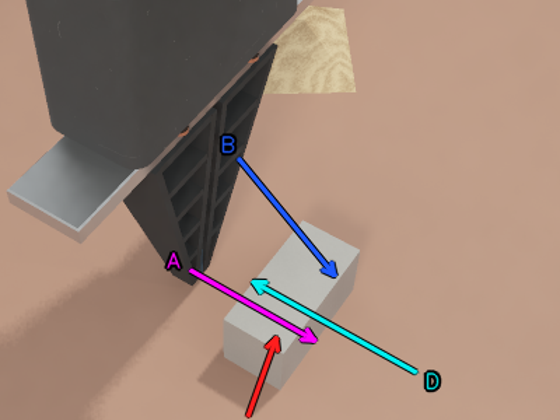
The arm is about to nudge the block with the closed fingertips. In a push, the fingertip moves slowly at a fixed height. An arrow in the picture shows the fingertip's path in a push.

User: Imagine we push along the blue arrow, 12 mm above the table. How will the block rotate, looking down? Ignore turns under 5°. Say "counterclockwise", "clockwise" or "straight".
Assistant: clockwise
